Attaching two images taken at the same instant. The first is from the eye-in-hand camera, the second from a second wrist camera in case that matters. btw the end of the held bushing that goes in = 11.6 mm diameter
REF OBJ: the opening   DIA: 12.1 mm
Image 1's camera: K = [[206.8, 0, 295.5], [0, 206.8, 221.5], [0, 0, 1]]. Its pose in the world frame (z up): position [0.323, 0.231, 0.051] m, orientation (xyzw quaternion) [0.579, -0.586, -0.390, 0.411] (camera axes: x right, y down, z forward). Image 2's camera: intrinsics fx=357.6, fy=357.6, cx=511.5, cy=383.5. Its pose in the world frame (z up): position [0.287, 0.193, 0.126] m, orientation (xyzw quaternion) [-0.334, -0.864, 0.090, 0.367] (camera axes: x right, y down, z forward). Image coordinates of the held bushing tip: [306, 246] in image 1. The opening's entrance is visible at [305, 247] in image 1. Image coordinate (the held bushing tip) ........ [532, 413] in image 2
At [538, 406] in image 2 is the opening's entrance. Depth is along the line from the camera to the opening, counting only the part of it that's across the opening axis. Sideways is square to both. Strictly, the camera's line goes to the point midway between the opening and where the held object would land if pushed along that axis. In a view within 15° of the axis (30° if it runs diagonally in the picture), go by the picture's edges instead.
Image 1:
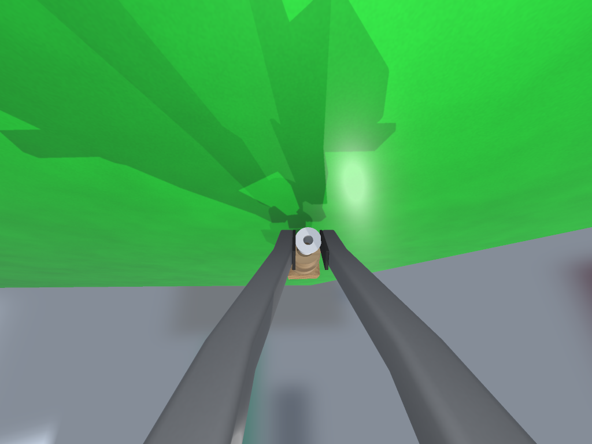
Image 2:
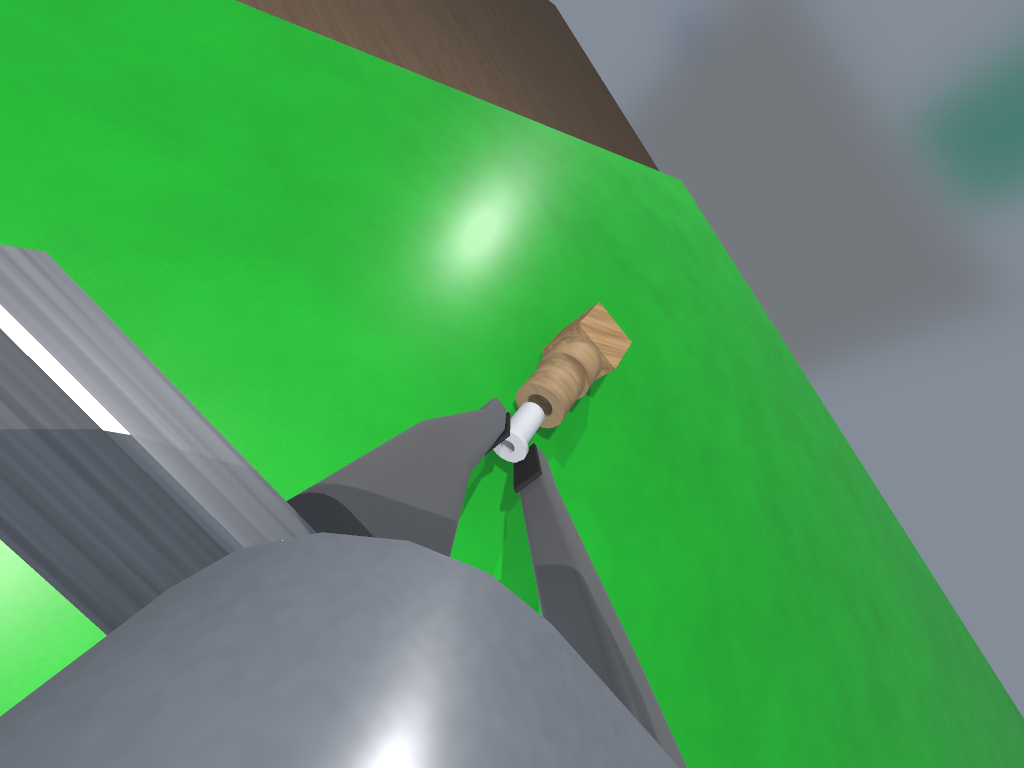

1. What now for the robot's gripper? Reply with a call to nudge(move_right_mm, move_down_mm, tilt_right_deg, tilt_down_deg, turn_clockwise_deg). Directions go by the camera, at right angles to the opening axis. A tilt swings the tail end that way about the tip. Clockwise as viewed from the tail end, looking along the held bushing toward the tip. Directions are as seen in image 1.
nudge(-0.8, -0.9, 0, -5, 0)
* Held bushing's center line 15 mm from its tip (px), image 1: [307, 242]
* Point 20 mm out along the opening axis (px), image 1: [306, 240]
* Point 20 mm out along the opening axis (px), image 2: [516, 434]
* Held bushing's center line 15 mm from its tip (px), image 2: [516, 433]
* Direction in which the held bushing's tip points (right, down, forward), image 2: [0.45, -0.49, 0.75]
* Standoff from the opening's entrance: 6.7 mm
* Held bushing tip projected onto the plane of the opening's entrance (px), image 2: [539, 404]
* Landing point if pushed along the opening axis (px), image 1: [306, 248]
